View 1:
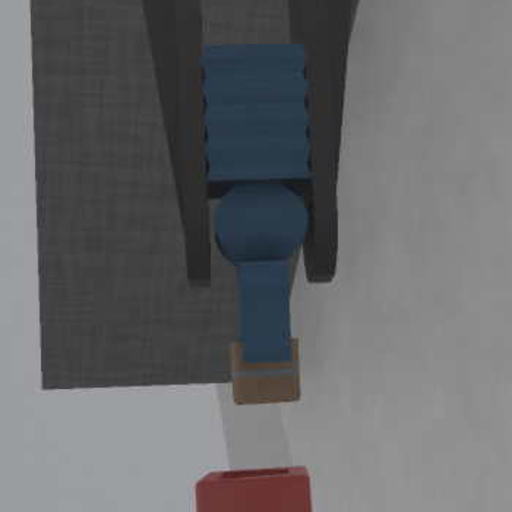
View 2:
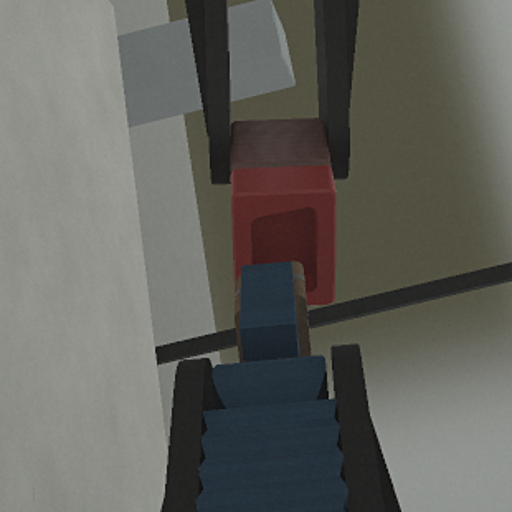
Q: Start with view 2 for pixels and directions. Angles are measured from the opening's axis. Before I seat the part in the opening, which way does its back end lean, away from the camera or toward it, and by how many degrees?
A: Toward the camera, by 5 degrees.

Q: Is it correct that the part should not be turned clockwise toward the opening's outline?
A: No

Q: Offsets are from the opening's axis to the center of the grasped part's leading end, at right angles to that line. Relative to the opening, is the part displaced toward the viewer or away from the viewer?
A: Away from the viewer

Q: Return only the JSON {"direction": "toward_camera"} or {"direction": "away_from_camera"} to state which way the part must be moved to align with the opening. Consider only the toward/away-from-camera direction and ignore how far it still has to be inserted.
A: {"direction": "toward_camera"}

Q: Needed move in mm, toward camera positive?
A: 1.7 mm

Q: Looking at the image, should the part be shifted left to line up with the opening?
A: No

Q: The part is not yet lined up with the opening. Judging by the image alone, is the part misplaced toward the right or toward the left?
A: Toward the left
